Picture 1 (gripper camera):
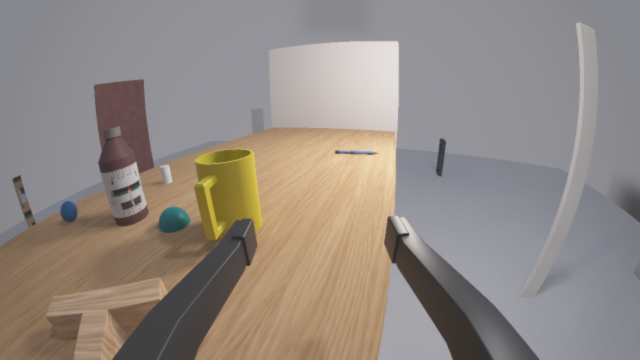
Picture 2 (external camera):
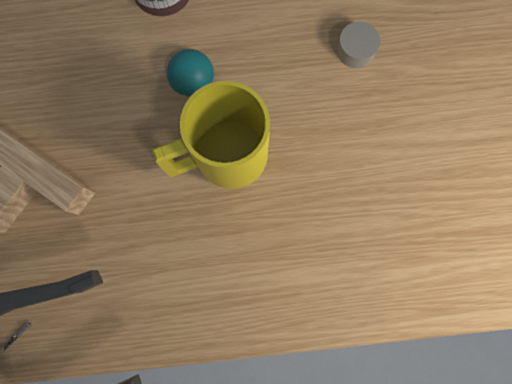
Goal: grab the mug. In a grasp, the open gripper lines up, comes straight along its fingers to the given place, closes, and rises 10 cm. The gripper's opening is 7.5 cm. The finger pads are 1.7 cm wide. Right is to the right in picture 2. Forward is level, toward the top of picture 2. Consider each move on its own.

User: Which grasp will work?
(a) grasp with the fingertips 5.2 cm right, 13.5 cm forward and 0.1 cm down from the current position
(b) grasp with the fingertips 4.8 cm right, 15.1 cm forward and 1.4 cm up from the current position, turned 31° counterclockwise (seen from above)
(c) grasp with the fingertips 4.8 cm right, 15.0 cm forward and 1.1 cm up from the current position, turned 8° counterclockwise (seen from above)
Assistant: (a)

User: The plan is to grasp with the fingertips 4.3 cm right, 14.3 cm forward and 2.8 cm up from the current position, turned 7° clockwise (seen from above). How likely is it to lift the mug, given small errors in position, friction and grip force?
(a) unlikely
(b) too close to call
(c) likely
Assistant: a

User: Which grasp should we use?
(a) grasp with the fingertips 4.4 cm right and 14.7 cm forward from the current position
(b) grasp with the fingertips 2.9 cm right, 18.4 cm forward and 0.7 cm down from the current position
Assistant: (a)

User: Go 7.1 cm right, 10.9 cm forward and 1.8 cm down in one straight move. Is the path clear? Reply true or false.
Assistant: false
